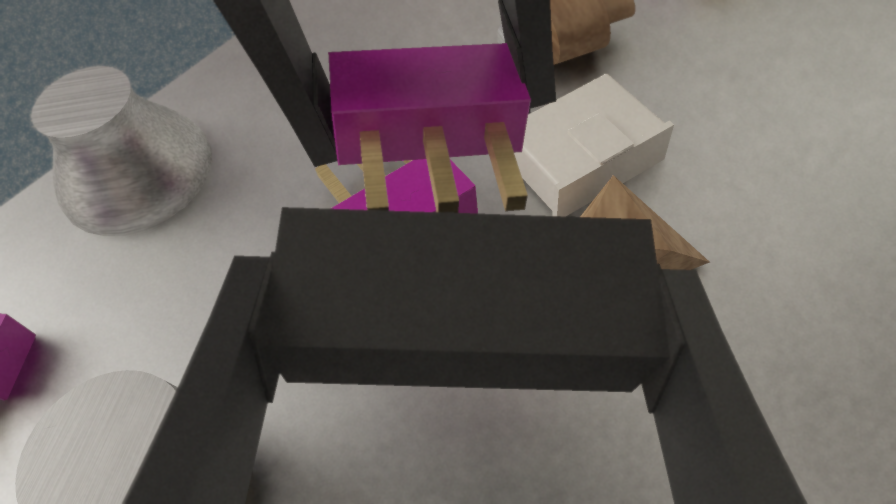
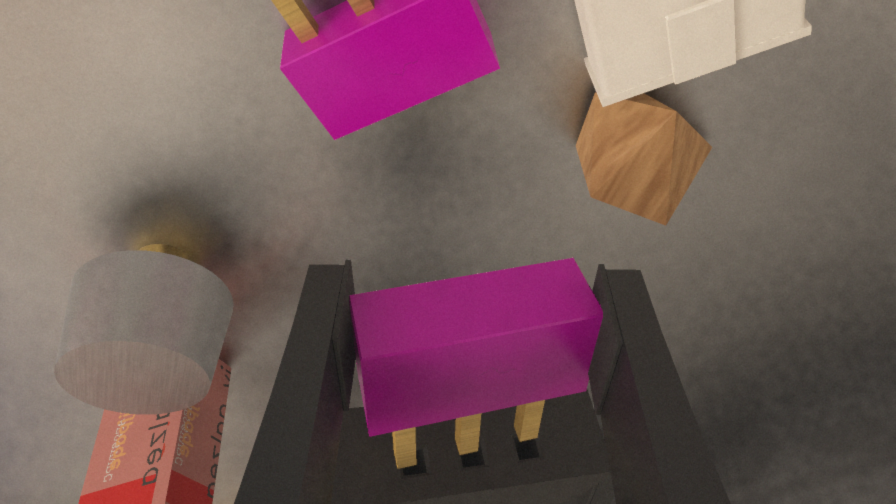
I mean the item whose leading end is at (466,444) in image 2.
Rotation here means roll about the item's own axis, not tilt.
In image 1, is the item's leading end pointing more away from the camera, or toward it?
Toward
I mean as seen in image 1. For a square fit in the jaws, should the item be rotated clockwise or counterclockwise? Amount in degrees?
Counterclockwise, 15 deg
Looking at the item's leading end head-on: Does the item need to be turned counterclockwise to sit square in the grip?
Yes
